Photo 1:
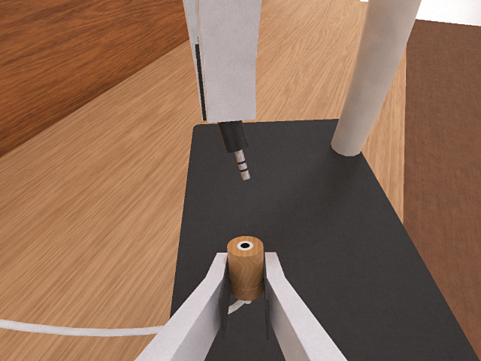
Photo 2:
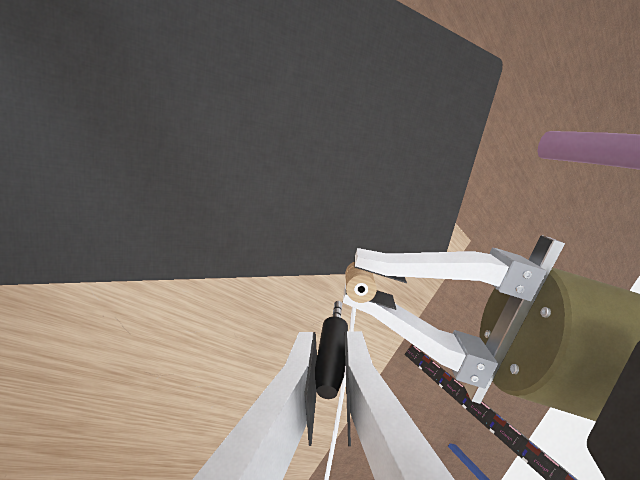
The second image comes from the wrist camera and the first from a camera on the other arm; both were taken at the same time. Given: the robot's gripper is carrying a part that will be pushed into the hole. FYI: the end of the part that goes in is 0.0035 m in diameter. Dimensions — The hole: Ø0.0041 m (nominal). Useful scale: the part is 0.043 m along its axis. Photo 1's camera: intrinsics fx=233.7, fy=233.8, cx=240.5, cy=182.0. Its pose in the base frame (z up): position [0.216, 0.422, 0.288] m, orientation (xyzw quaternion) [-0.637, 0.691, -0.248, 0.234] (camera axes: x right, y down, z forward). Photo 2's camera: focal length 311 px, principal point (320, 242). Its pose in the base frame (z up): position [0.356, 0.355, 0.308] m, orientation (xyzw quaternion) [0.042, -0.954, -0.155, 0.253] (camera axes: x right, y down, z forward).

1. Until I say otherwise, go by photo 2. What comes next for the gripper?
Tilt the part's tail end 5° right and 12° towards the camera, pivoting on its tip. Move the part 11.1 mm right and 5.8 mm away from the camera. Then slide it straight in.
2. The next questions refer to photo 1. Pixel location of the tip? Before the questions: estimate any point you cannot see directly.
(246, 179)
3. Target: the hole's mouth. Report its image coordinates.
(245, 245)
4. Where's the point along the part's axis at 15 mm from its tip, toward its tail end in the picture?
(237, 146)
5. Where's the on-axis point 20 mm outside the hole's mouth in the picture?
(242, 202)
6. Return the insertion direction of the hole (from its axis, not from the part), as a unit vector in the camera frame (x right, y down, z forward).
[0.05, 0.95, 0.31]
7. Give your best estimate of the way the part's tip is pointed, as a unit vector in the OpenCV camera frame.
[0.28, 0.92, 0.28]
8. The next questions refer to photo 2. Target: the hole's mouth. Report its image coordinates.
(361, 289)
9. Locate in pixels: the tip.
(338, 303)
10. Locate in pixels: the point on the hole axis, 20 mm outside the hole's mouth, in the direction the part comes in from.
(364, 307)
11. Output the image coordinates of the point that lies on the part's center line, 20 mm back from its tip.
(333, 337)
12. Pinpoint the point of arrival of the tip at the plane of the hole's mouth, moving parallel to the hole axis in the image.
(338, 280)
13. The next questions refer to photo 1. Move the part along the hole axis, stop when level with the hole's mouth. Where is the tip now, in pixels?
(248, 230)
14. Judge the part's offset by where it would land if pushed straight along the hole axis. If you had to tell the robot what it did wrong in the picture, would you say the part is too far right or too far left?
I'd say it's too far right.
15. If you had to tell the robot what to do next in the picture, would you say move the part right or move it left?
I'd say move it left.
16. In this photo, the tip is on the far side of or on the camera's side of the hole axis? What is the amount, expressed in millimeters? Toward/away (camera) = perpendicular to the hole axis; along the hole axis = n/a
12.4 mm to the far side
